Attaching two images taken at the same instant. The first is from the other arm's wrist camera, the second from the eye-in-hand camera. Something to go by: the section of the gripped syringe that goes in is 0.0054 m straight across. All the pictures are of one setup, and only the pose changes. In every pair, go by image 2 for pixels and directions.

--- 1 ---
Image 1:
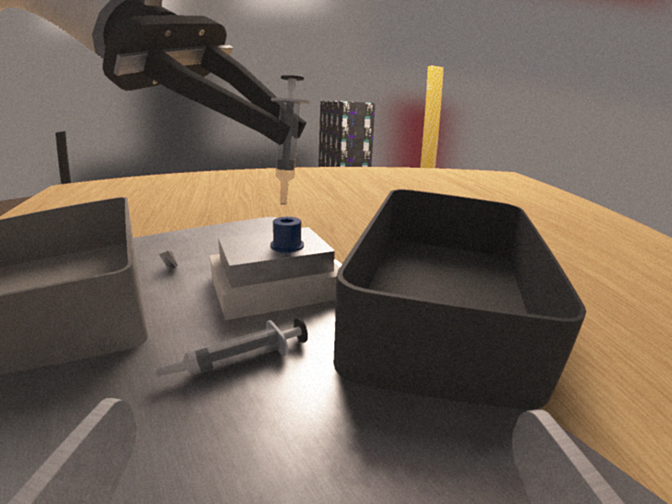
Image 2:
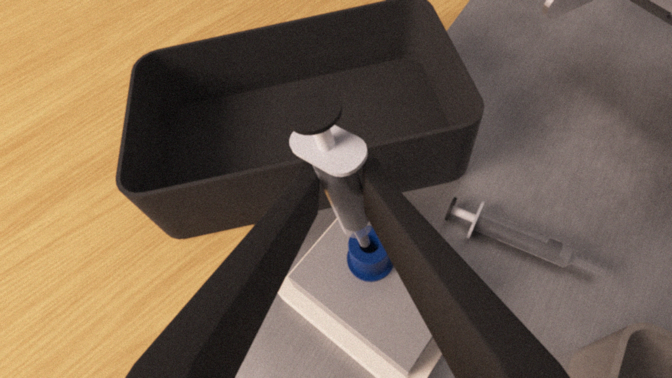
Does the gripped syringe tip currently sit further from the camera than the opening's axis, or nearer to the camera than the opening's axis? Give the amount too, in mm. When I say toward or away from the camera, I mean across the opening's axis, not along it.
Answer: Nearer, 3.8 mm
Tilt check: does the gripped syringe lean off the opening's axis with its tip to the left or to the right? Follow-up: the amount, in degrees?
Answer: Right, 6 degrees
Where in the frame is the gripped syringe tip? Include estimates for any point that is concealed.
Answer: (364, 242)
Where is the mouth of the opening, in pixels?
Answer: (369, 243)
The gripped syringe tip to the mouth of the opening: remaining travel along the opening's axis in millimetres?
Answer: 10.4 mm

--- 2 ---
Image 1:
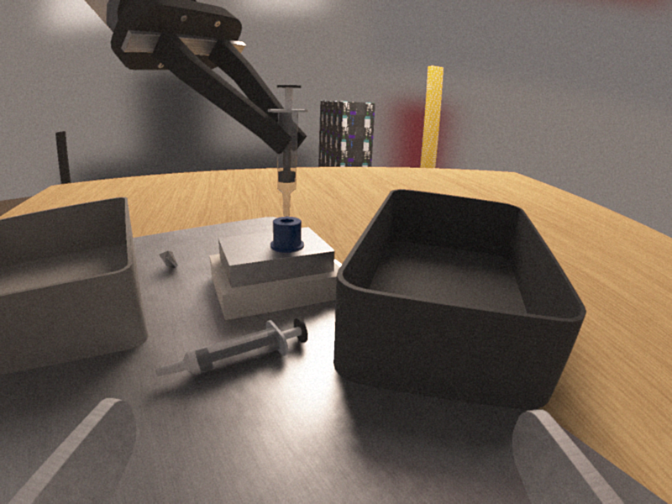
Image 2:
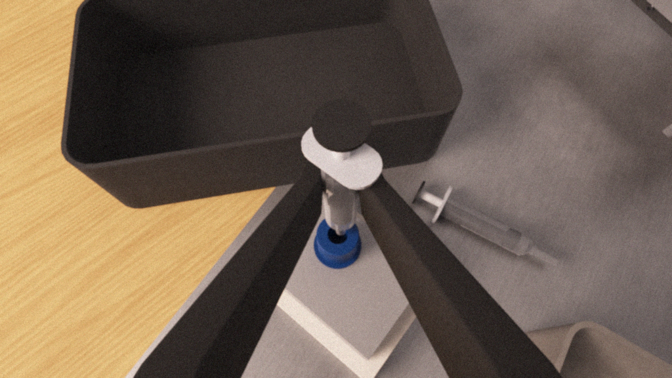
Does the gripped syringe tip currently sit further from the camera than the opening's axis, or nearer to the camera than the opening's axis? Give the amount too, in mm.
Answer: Further, 0.5 mm
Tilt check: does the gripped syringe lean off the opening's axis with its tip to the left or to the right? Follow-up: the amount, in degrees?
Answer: Right, 1 degree
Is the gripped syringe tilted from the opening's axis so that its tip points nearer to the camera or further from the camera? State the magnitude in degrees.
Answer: 0 degrees
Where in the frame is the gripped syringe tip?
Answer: (340, 230)
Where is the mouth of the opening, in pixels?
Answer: (337, 234)
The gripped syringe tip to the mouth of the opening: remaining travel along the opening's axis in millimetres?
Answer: 4.0 mm

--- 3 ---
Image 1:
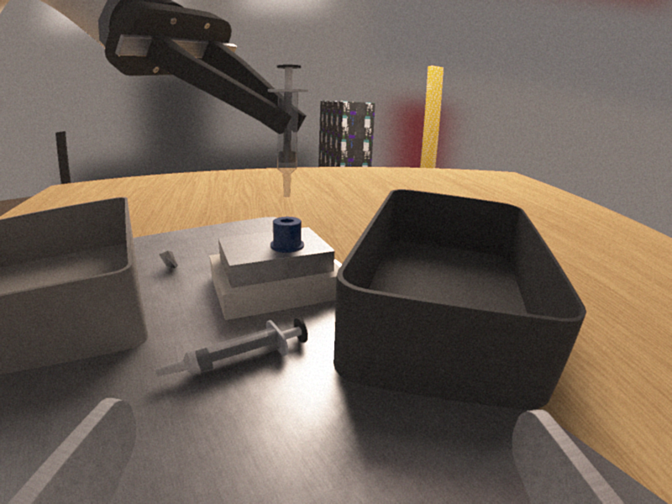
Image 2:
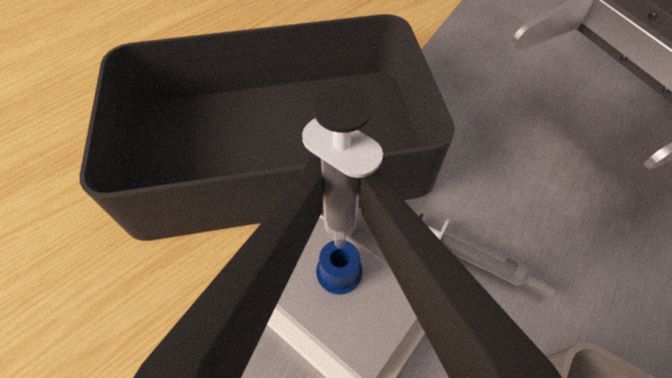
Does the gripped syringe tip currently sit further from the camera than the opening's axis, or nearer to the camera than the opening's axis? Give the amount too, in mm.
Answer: 0.0 mm
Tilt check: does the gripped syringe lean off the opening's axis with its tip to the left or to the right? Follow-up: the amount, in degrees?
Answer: 0 degrees
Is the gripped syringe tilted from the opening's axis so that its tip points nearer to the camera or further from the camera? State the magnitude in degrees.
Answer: 0 degrees
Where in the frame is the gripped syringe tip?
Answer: (339, 243)
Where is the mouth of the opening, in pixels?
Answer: (339, 258)
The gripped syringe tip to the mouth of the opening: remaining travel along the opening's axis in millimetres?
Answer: 16.5 mm
